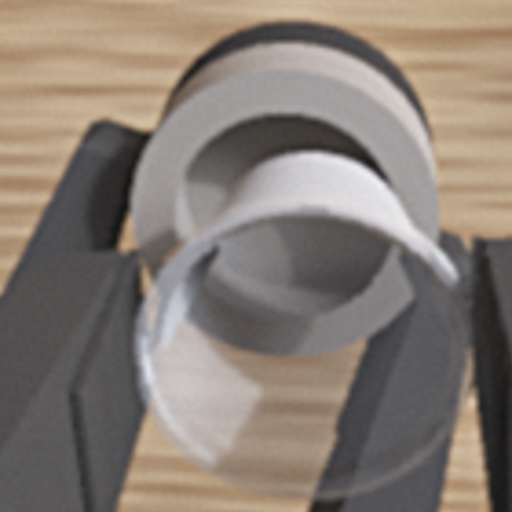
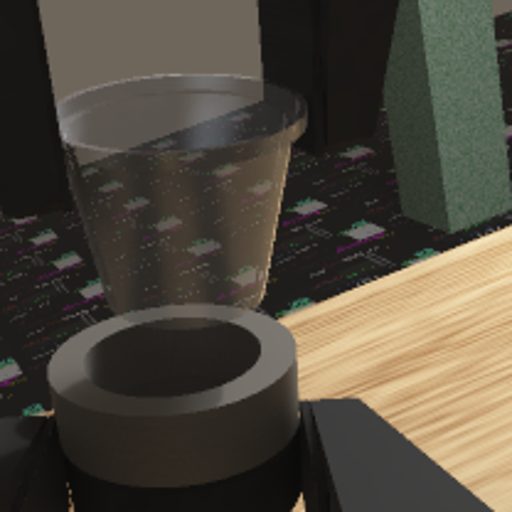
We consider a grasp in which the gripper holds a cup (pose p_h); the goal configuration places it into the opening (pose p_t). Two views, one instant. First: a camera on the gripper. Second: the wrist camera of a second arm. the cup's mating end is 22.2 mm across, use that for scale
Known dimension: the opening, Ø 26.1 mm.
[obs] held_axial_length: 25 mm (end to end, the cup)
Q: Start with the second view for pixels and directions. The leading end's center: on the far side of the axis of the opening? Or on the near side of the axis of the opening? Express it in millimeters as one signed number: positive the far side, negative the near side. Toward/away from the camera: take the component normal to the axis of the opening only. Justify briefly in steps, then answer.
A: The second view: leading end at (185, 292), opening at (171, 354)
The first view: leading end at (309, 245), opening at (285, 219)
Let g be the gap along the axis, d the offset away from the second view's camera, and s the offset to the right in the second view
s ≈ 3.0 mm
In the second view it looks 8.4 mm out along the axis: 0.9 g + 0.43 d = 8.4
In the first view it looks 2.5 mm out along the axis: 0.36 g - 0.92 d + 0.12 s = 2.5
Solving: g = 8.8 mm, d = 1.1 mm
Answer: +1.1
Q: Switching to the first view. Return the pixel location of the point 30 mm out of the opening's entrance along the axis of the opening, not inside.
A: (270, 327)
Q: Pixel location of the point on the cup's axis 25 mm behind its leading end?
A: (306, 358)
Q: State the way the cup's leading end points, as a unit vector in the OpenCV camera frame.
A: [0.00, -0.49, 0.87]
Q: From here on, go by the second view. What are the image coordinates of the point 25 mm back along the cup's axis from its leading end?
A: (174, 112)
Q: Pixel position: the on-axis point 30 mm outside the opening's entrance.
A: (146, 144)
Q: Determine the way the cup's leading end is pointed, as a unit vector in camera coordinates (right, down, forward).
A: [0.05, 0.81, 0.59]
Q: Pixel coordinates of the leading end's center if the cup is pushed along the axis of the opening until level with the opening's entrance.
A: (191, 349)
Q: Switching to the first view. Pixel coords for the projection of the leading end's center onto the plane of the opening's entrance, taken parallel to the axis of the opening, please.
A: (312, 217)
